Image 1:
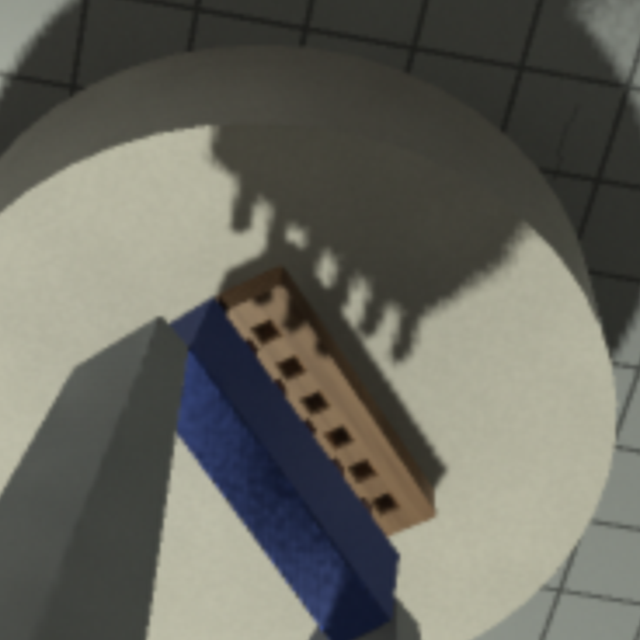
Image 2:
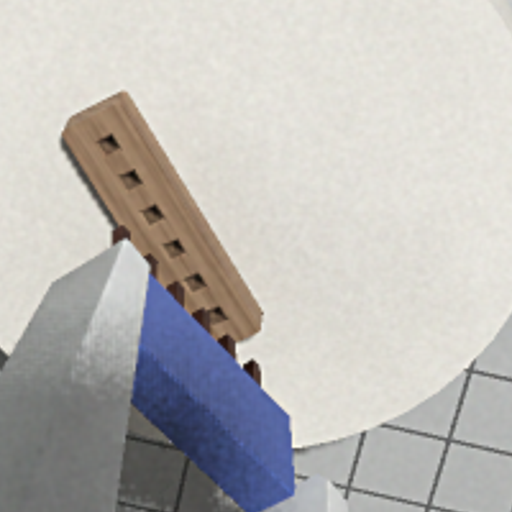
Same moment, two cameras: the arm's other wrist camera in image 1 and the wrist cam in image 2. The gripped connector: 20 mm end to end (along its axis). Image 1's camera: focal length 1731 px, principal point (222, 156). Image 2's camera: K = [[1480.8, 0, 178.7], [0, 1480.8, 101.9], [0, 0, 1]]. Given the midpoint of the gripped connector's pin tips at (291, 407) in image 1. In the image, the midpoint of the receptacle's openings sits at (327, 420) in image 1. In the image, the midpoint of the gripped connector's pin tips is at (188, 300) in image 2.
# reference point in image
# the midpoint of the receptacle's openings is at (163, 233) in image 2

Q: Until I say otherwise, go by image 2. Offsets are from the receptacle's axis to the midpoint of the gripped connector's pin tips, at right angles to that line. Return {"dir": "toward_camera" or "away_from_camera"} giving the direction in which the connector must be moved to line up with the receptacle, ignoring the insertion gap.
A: {"dir": "toward_camera"}

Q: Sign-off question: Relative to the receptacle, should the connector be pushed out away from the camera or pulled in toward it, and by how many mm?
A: In toward the camera, 4.8 mm

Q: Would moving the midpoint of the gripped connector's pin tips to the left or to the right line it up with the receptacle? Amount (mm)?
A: Left, 4.9 mm

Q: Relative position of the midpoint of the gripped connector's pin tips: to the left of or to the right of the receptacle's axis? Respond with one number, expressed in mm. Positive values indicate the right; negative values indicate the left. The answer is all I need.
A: +4.9

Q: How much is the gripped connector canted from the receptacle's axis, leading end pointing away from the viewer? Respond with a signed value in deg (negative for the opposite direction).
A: -9.8

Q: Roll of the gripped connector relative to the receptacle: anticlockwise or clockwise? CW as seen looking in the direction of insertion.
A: Anticlockwise

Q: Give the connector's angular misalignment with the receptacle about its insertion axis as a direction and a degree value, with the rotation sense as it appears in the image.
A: anticlockwise 5.8 deg

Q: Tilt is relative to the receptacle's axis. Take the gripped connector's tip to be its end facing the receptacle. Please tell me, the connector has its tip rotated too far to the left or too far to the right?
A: Too far to the left.
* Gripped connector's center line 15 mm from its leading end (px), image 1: (271, 477)
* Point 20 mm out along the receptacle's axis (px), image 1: (329, 550)
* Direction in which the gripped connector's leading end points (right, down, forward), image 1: [0.16, -0.29, 0.94]
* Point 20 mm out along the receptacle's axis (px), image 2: (137, 318)
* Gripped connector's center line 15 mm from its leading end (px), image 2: (188, 392)
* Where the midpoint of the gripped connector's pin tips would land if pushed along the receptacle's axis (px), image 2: (193, 278)
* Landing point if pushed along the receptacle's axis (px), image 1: (292, 374)
